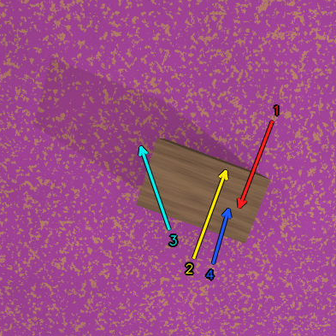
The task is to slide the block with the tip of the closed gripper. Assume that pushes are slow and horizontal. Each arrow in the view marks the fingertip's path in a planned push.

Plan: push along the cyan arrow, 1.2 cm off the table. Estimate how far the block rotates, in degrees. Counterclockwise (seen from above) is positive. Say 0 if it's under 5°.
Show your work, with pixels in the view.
The push goes from (169, 228) to (141, 147).
In the view, it goes mostly up.
The center of mass is at (203, 188).
The push's line passes left of the center of mass.
Pushing up, left of the center of mass, turns it clockwise.
Answer: -40
